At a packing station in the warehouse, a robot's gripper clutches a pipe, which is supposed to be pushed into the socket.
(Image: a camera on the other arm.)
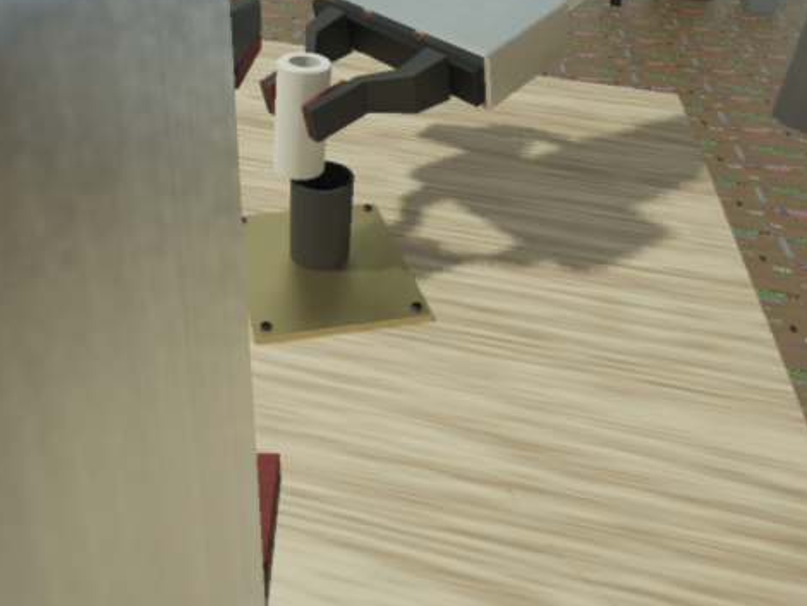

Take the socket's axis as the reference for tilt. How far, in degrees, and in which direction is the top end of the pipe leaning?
2° to the right
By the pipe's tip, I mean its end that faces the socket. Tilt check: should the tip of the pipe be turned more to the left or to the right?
right
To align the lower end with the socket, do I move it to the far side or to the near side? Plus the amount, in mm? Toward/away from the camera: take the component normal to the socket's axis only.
2.2 mm to the near side
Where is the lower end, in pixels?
x=298, y=167
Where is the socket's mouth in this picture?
x=322, y=175
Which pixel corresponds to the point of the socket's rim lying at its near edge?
x=322, y=190
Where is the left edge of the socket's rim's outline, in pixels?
x=294, y=175
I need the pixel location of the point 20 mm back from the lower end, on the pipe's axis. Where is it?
x=301, y=126
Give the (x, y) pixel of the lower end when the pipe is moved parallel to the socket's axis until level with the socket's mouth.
x=298, y=172
